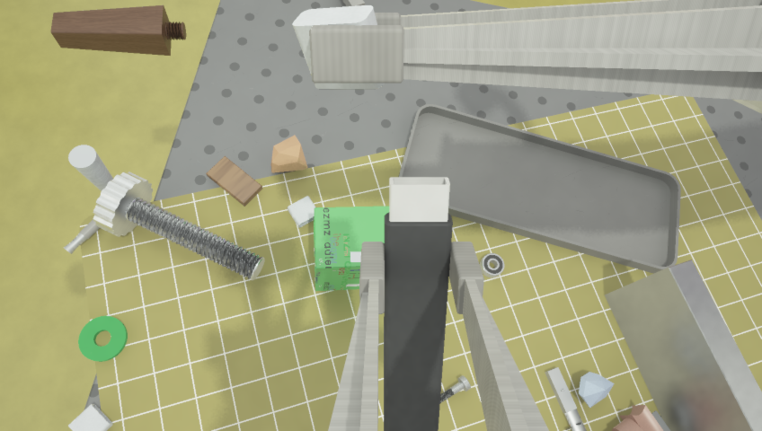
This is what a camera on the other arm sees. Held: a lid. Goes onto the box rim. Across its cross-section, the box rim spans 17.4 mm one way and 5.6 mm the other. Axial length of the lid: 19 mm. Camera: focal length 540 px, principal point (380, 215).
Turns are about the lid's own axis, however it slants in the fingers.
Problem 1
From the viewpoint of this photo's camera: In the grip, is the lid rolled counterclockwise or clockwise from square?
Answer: Clockwise
